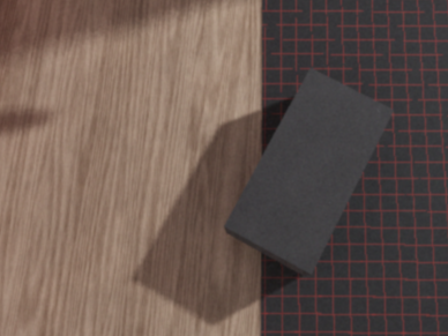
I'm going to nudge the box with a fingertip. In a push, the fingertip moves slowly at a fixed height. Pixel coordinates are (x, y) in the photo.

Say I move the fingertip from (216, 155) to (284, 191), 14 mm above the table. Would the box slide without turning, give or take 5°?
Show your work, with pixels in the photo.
In the photo, it goes mostly right.
The center of mass is at (306, 174). Projected to the push's height, it's at (304, 178).
The push's line passes below the center of mass.
Pushing right, below the center of mass, turns it counterclockwise.
Answer: No
